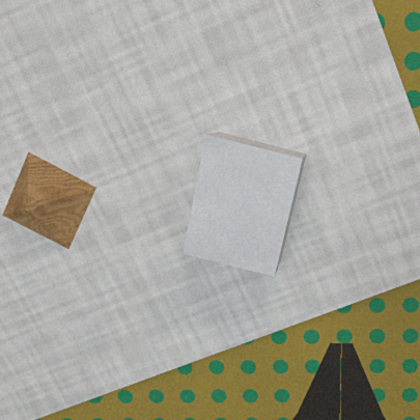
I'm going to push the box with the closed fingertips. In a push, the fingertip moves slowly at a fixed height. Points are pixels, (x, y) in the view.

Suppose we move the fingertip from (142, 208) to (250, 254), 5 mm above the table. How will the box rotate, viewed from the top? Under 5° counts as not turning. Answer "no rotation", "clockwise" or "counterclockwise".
counterclockwise
